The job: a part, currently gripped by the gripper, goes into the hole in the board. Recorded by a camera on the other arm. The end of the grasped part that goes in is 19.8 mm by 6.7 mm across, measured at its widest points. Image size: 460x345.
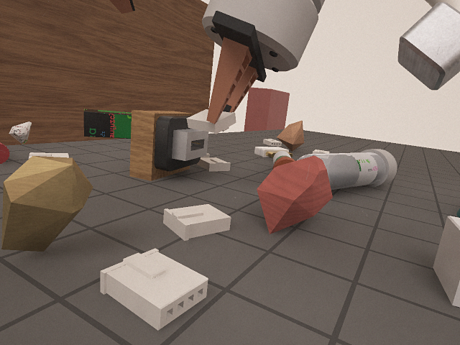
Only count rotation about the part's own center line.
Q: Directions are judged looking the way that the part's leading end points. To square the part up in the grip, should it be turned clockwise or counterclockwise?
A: Clockwise

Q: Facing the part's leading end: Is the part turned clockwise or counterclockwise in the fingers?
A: Clockwise

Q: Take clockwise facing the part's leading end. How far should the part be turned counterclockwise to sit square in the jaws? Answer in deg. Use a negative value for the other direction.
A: 29
